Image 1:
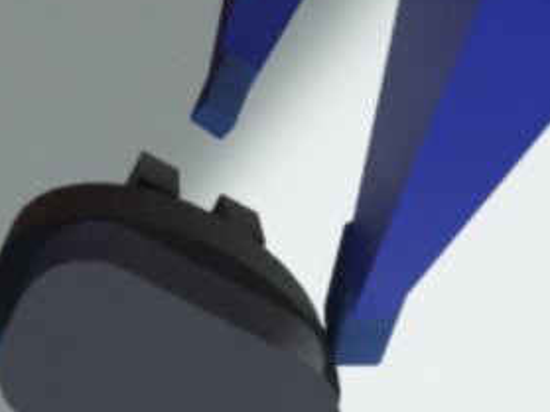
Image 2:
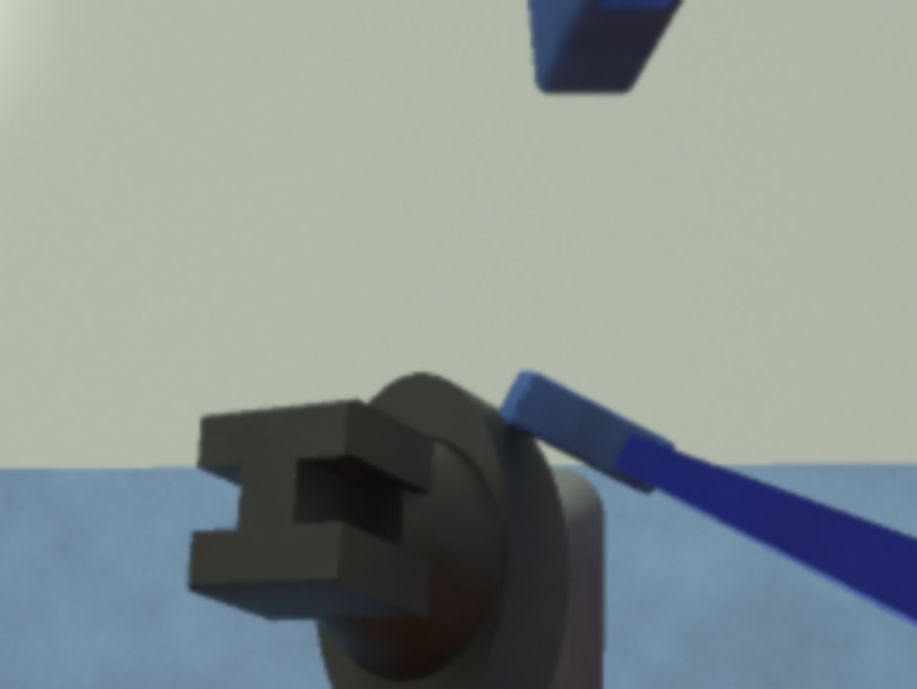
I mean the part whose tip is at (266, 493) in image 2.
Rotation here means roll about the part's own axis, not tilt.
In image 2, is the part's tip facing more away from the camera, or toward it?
toward
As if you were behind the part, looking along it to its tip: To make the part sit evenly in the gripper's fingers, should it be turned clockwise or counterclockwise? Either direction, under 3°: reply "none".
counterclockwise
